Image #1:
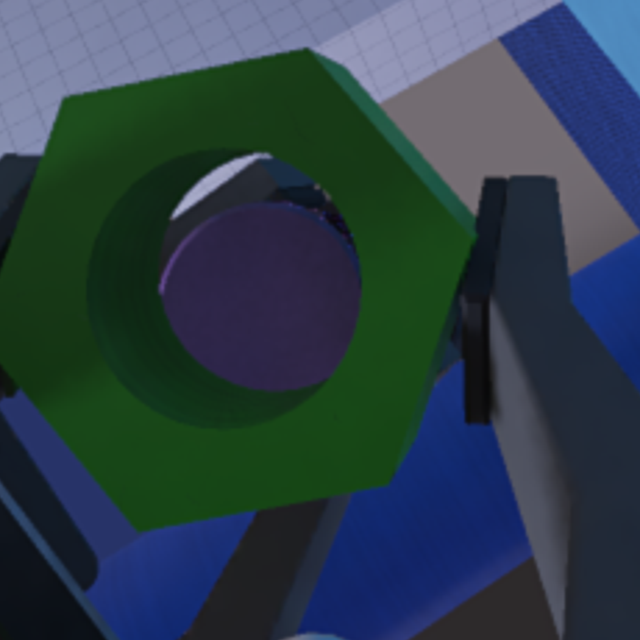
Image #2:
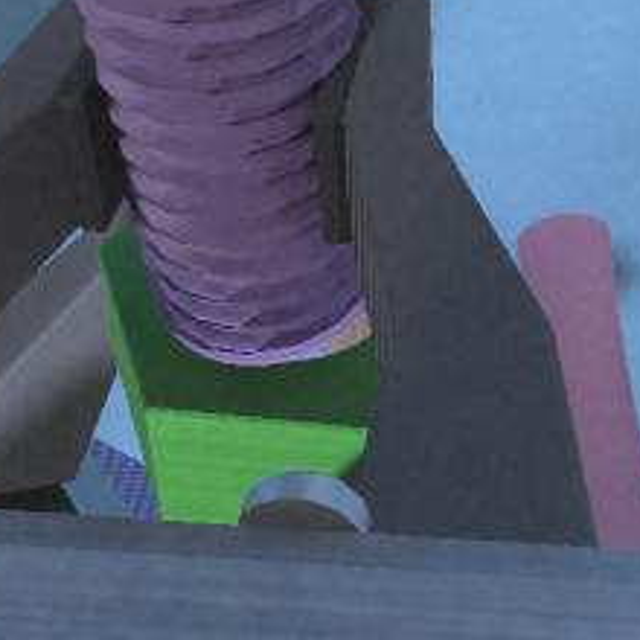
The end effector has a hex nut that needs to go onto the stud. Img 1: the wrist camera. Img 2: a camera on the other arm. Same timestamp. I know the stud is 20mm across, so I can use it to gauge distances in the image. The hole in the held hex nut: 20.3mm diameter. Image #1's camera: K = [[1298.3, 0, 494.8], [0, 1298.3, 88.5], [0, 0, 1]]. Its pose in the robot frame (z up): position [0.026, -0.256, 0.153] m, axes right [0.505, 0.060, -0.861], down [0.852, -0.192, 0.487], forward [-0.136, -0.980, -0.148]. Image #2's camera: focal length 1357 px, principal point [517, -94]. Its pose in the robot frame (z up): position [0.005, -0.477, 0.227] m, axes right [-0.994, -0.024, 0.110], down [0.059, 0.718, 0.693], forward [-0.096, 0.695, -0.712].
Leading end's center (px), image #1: [275, 271]
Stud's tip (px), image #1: [260, 310]
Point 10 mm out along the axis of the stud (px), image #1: [230, 314]
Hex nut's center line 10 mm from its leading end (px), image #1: [246, 280]
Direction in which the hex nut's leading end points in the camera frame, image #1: [0.05, 0.07, 1.00]
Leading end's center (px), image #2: [298, 265]
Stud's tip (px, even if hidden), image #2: [271, 273]
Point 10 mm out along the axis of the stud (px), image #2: [284, 344]
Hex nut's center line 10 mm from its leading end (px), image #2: [302, 336]
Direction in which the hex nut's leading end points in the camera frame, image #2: [0.06, -0.82, -0.57]
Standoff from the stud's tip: 3.7 mm
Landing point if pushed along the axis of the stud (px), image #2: [294, 238]
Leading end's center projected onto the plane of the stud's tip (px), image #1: [285, 271]
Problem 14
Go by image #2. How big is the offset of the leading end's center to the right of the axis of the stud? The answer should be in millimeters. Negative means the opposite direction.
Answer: 2.5
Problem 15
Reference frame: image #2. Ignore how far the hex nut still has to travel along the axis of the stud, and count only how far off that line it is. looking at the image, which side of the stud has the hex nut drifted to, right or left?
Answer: right
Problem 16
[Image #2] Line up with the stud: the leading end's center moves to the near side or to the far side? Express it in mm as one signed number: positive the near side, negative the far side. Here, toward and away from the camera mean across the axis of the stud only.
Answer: 3.2
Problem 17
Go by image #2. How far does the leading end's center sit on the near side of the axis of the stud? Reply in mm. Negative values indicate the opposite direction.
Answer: -3.2
